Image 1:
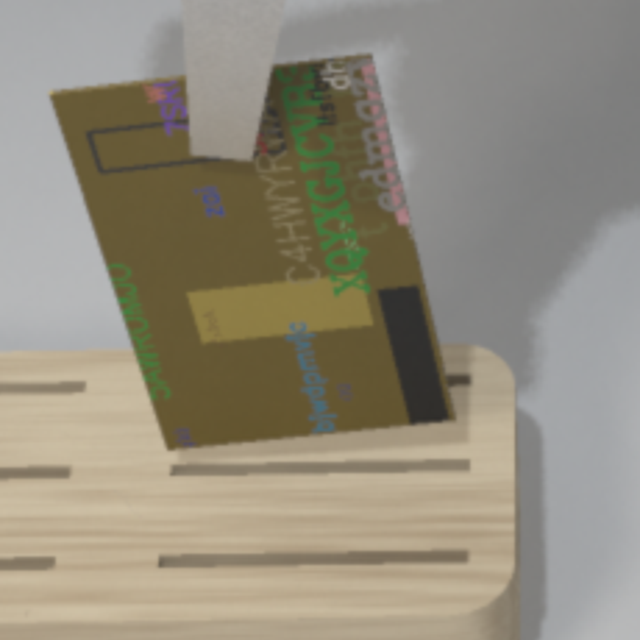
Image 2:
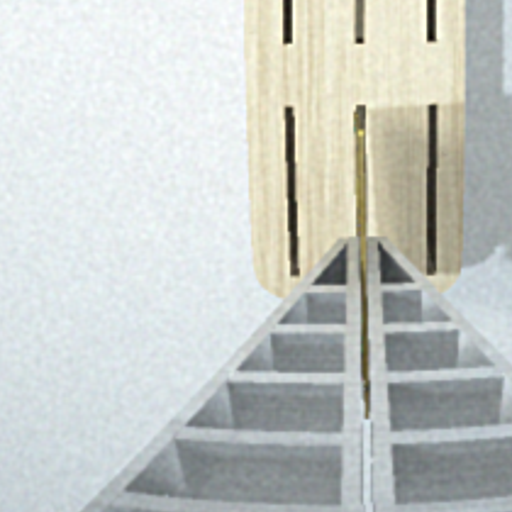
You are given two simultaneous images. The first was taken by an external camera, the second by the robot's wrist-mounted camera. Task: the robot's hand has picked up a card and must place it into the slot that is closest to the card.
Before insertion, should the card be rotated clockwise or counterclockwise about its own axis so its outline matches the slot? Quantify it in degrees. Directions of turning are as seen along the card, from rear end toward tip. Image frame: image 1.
0°
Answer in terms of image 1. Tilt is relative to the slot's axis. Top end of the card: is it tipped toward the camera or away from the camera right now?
away
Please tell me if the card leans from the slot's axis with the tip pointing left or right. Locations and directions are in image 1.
right
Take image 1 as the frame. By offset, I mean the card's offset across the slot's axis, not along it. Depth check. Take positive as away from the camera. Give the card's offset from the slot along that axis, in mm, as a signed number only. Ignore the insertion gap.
-1
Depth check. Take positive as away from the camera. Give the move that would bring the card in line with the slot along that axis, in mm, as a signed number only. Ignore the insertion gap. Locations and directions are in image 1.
+1
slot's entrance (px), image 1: [320, 467]
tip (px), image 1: [311, 434]
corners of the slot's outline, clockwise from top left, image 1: [171, 464], [470, 459], [470, 471], [170, 476]
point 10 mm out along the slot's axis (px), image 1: [316, 431]
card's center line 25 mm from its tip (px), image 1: [283, 338]
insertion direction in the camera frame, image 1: [0.03, 0.77, 0.64]
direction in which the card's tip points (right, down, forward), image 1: [0.15, 0.77, 0.62]
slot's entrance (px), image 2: [361, 194]
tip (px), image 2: [357, 201]
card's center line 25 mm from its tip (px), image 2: [358, 217]
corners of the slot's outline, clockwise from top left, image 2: [355, 105], [365, 105], [367, 276], [358, 276]
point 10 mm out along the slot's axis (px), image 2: [362, 203]
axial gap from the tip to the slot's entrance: 11 mm
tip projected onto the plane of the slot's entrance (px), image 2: [357, 191]
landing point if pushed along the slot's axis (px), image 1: [315, 473]
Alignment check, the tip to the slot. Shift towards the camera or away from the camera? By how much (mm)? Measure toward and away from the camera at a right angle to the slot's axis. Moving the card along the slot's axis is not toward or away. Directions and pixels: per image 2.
1 mm away
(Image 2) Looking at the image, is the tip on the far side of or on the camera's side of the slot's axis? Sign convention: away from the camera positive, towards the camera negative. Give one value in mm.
-1
